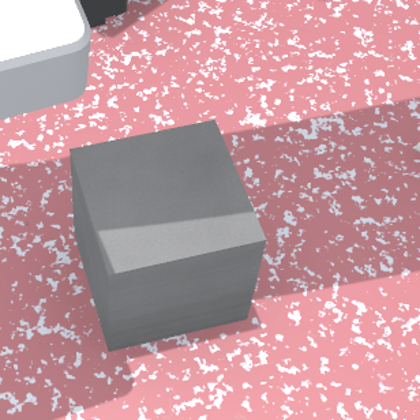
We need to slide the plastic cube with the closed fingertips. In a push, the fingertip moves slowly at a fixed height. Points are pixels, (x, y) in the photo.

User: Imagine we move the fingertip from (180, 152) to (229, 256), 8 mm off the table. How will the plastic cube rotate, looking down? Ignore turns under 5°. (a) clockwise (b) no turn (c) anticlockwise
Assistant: a
